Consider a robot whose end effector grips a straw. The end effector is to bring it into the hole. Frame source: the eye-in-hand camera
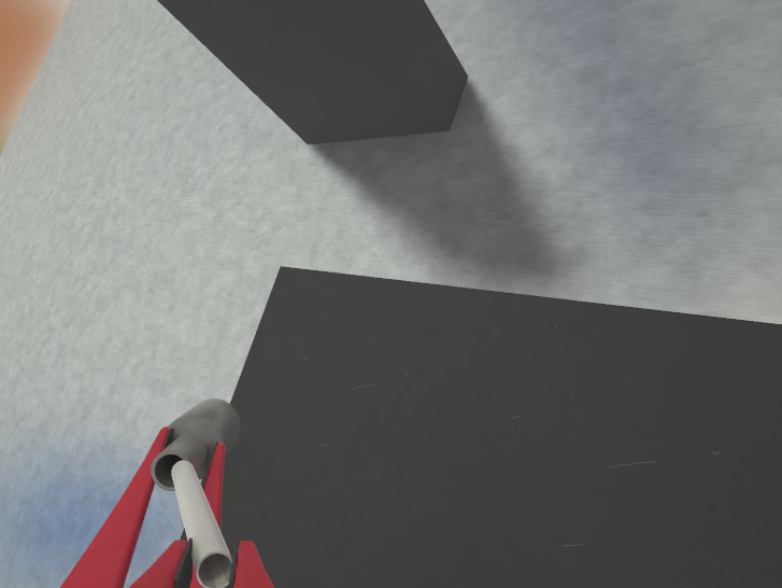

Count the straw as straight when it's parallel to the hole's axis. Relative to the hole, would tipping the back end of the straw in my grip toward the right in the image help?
No
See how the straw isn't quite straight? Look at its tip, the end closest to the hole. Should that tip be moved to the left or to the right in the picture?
Right
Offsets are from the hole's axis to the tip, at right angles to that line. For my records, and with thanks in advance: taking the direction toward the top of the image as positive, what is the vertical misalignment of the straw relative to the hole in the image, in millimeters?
+0.6 mm
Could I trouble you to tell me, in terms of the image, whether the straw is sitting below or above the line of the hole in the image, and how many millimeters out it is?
Above, 0.6 mm
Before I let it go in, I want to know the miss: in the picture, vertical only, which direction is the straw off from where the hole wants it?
Up
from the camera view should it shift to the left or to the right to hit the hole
to the left
